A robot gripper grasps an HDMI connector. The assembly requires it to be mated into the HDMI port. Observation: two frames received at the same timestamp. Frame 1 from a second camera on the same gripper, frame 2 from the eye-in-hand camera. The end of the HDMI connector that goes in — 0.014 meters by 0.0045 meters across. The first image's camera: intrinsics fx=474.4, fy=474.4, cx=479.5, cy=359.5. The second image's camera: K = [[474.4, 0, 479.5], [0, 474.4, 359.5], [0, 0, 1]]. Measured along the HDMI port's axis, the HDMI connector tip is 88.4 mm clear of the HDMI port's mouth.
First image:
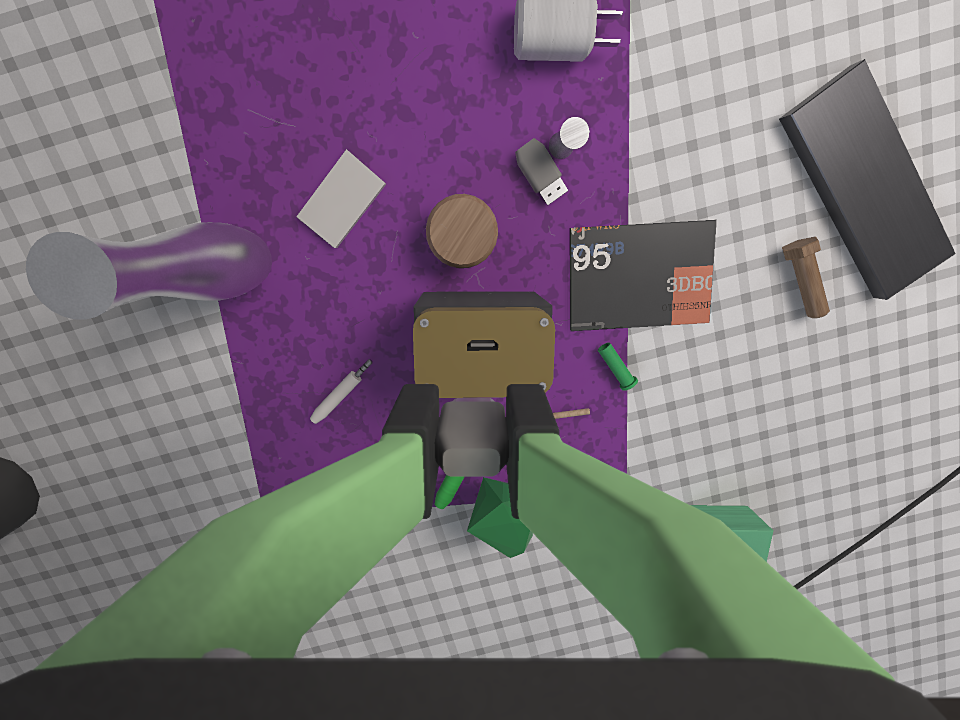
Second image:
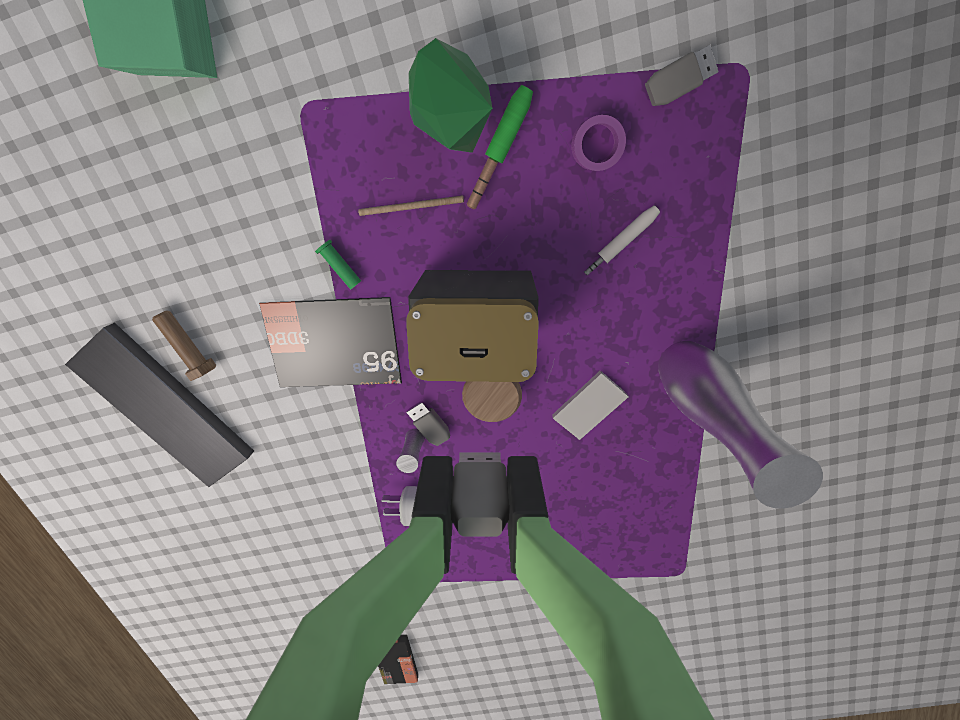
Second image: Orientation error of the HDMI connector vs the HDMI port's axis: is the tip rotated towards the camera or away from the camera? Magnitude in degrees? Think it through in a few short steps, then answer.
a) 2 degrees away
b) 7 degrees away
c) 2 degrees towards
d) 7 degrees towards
Tip at (479, 457)
30 mm back along its center line: (479, 516)
If it were straight, that would be at (476, 518)
The difference has a component of 2.3 px towards the camera
At about 2.71 px/mm, that's 2.3 / 2.71 = 0.8 mm
Its rear end leans asin(0.8 / 30) = 2° that way, so its tip points away from the camera
Answer: a
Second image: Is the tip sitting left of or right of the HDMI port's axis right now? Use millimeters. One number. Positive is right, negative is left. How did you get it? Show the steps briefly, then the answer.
Tip at (479, 457), HDMI port at (473, 353)
Gap along the axis ≈ 88.4 mm
Pushed straight in, it lands at (486, 357)
Its miss has a component of 12.5 px right
Scale that way ≈ 1.93 px/mm
Offset = 12.5 / 1.93 = 6.5 mm
Answer: 6.5
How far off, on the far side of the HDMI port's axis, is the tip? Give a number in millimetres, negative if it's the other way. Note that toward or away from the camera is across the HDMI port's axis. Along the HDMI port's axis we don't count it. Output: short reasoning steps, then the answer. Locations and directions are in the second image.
The second image: tip at (479, 457), HDMI port at (473, 353)
The first image: tip at (473, 404), HDMI port at (482, 345)
Let g be the gap along the axis, d the offset away from the second image's camera, and s the offset to the right in the second image
s ≈ 6.5 mm
In the second image it looks 35.9 mm out along the axis: 0.39 g + 0.92 d - 0.03 s = 35.9
In the first image it looks 16.4 mm out along the axis: 0.23 g - 0.94 d - 0.25 s = 16.4
Solving: g = 87.4 mm, d = 2.2 mm
Answer: 2.2
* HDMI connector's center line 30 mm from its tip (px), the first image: (471, 453)
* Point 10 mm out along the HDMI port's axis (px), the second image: (472, 360)
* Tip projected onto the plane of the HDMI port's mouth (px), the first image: (469, 339)
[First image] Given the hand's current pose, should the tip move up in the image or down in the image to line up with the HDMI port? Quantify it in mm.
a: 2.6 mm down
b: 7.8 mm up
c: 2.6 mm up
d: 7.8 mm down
a
